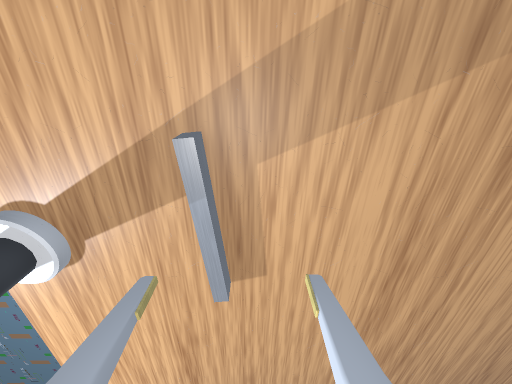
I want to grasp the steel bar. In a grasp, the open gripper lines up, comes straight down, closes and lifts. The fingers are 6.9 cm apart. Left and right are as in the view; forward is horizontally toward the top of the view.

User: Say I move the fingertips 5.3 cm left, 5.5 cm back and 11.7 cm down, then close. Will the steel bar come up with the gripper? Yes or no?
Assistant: Yes

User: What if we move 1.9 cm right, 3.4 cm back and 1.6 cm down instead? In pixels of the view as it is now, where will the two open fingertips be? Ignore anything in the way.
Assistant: [211, 297] and [325, 296]

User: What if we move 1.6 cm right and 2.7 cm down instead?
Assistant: [204, 241] and [322, 240]
